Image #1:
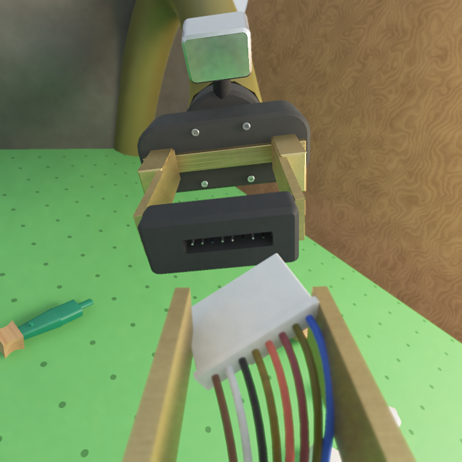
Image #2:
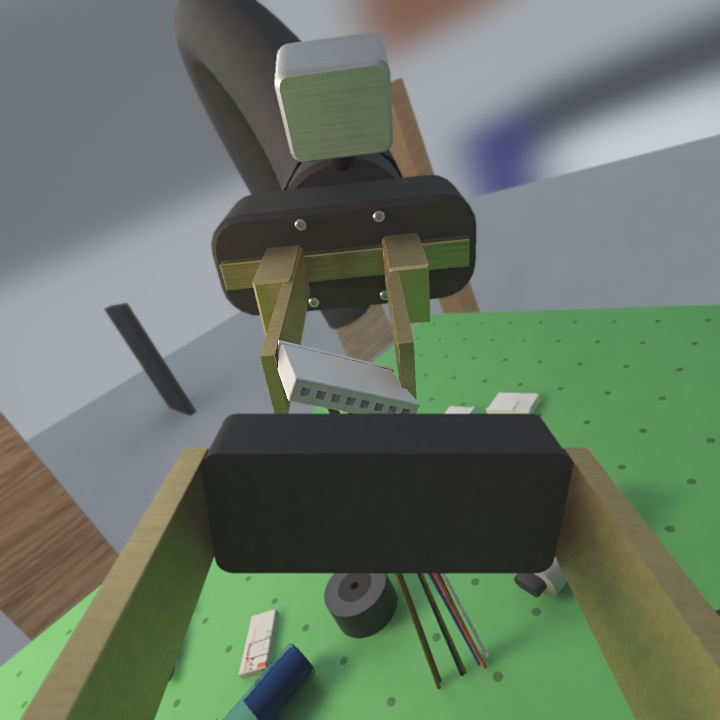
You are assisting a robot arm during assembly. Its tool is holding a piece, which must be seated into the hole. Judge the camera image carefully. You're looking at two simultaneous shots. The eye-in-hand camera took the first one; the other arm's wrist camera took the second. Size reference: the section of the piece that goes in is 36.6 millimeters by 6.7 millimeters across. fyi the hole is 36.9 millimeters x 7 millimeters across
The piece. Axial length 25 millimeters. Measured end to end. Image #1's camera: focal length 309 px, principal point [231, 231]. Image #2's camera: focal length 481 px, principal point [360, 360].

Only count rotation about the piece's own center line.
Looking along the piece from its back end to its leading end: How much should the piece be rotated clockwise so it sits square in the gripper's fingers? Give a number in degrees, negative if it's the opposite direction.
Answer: +27.3
